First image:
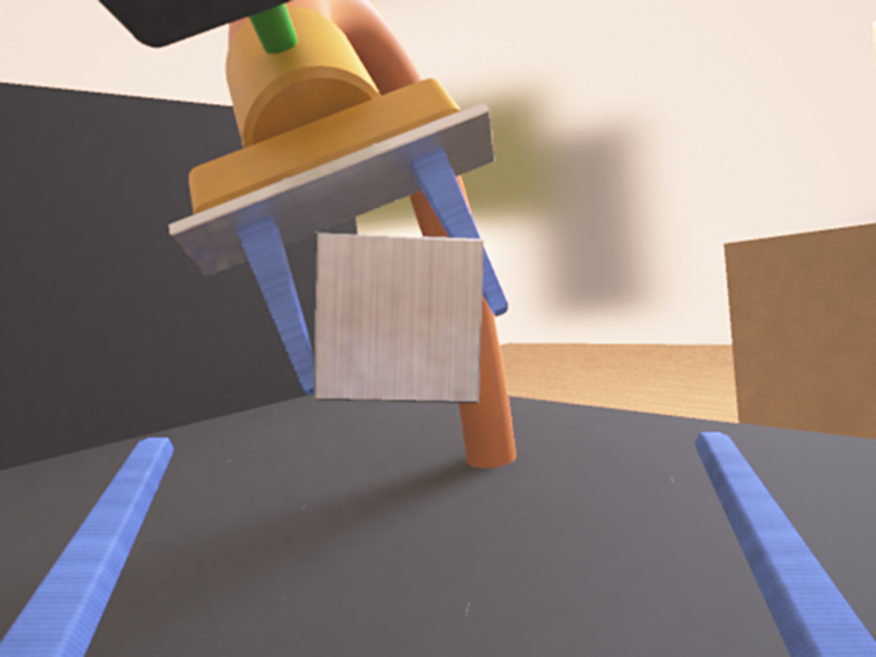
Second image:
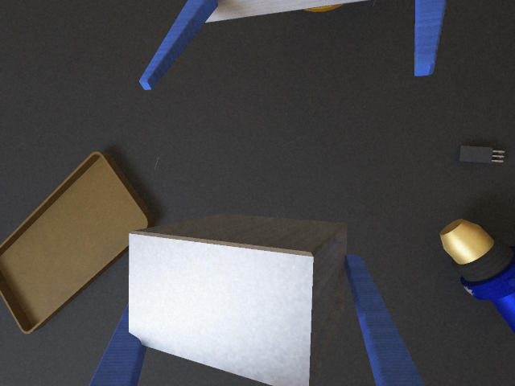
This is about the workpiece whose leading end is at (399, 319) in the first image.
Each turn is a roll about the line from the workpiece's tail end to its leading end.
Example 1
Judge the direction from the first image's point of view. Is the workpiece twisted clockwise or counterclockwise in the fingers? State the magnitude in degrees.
24.2° clockwise
